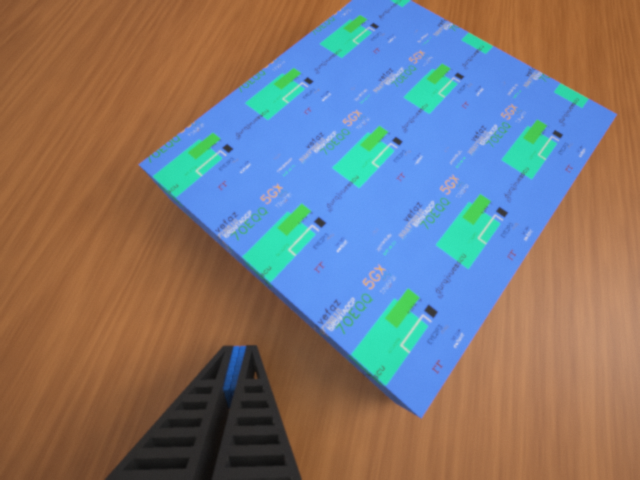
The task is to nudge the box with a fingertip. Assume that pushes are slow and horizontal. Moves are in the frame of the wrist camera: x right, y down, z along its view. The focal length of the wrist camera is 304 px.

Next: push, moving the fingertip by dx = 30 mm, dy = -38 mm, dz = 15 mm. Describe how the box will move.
It slides along with almost no turn.
